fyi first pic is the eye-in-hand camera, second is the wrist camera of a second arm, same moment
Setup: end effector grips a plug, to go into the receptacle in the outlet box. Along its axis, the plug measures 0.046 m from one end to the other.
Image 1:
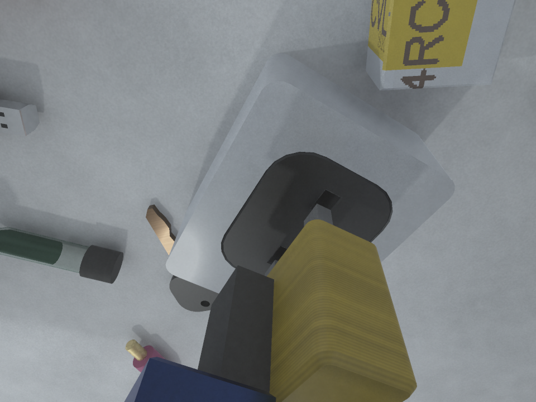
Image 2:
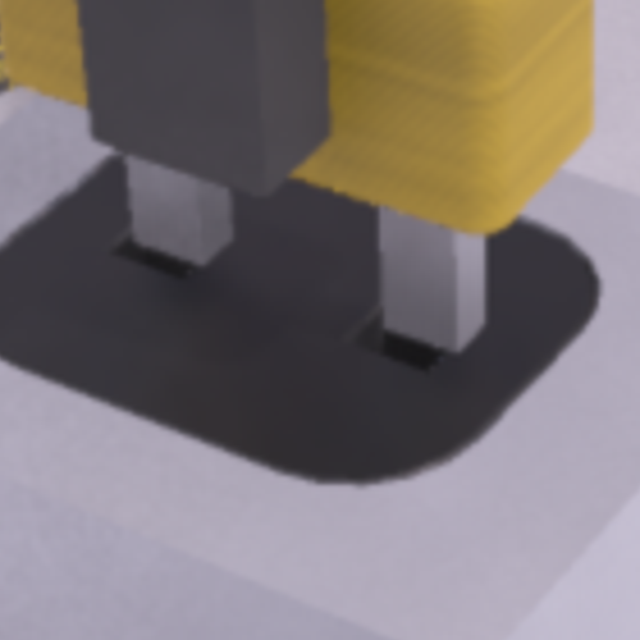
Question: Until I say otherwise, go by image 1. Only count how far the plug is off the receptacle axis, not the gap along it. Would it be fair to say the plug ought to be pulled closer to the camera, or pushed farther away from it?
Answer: pulled
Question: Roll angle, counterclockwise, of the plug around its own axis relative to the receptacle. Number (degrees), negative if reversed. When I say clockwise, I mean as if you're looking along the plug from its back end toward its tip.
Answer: 2.2
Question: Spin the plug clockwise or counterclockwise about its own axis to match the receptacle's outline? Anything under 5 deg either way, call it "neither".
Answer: neither
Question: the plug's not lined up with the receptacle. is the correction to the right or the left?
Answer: to the right
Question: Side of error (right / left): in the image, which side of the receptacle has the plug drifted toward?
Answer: Left
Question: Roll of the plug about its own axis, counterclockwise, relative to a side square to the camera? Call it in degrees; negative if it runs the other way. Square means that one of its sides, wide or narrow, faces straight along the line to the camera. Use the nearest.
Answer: -30.3
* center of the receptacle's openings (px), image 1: (302, 232)
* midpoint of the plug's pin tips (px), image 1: (295, 242)
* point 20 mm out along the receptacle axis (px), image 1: (305, 290)
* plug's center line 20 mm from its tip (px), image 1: (296, 302)
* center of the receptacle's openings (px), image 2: (281, 291)
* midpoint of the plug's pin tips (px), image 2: (307, 287)
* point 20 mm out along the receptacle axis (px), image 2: (267, 67)
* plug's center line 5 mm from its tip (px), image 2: (304, 233)
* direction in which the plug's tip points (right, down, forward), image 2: [0.00, 0.75, 0.66]
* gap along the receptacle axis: 0.002 m
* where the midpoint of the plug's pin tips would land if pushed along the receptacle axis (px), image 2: (308, 305)
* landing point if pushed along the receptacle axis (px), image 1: (295, 238)
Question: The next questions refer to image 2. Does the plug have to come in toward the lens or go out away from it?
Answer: out
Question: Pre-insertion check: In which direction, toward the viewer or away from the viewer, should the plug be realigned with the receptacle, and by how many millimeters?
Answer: Away from the viewer, 2 mm
